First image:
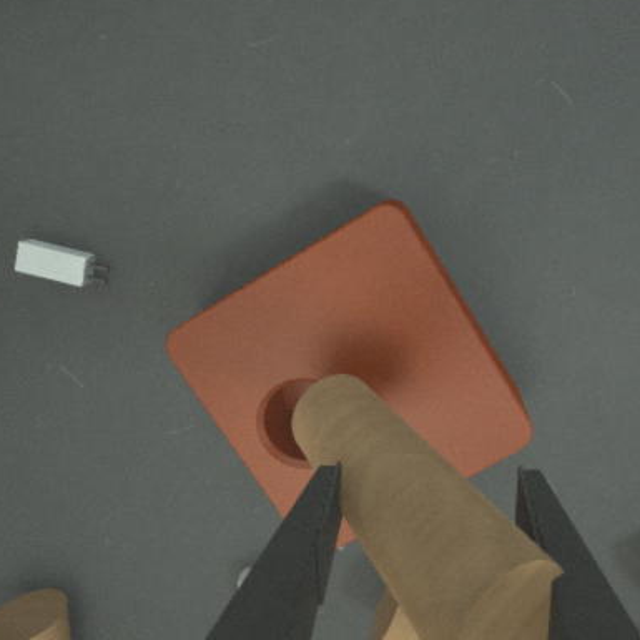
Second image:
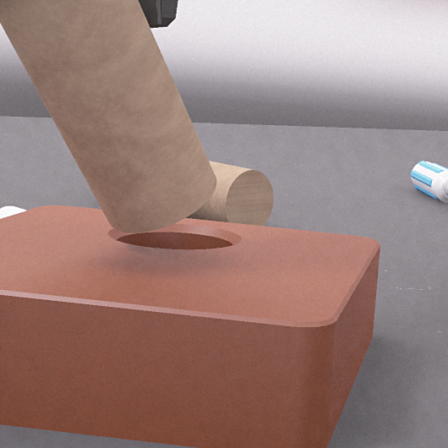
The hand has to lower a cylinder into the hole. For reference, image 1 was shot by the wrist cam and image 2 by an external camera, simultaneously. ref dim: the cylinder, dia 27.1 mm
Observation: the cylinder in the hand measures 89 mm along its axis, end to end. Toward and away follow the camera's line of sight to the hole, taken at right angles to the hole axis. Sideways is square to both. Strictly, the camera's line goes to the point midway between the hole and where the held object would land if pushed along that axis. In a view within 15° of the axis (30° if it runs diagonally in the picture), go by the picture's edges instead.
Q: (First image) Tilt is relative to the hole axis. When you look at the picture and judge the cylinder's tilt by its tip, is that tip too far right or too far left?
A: The tip is too far left.
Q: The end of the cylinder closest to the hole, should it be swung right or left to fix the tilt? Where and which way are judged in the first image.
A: It should be swung right.
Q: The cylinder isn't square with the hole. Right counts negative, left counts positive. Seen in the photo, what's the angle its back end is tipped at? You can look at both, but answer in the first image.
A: -29°
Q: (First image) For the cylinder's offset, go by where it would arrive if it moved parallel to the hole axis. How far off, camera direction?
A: 13.9 mm too close to the camera.
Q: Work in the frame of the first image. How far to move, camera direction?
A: 13.9 mm away from the camera.
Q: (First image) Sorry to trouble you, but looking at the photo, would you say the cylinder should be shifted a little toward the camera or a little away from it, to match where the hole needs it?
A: away
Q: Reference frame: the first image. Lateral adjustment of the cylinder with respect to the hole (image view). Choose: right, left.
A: Left
